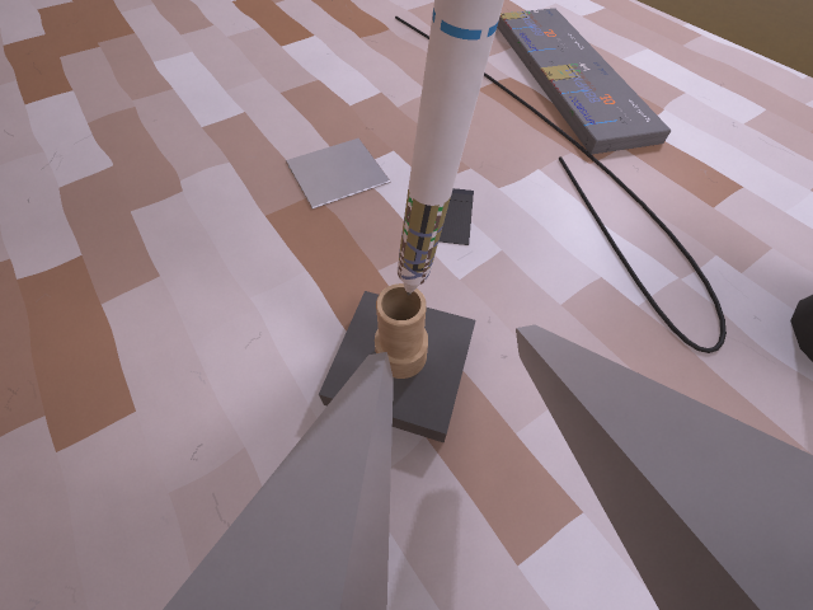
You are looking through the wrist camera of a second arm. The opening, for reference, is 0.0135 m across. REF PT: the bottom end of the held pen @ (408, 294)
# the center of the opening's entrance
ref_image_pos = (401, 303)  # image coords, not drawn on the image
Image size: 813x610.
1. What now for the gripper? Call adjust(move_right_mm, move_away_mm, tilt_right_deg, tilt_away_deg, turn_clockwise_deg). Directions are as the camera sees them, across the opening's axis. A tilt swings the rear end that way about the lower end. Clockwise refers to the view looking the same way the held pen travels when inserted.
adjust(-2.5, -3.7, -5, 4, 0)
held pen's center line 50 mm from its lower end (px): (430, 188)
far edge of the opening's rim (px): (401, 287)
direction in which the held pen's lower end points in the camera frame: [-0.10, 0.47, 0.88]
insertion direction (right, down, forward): [-0.01, 0.54, 0.84]
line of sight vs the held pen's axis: 30°
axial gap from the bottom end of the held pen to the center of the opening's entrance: 0.2 mm
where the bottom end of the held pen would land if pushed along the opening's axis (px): (408, 294)
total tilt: 7°
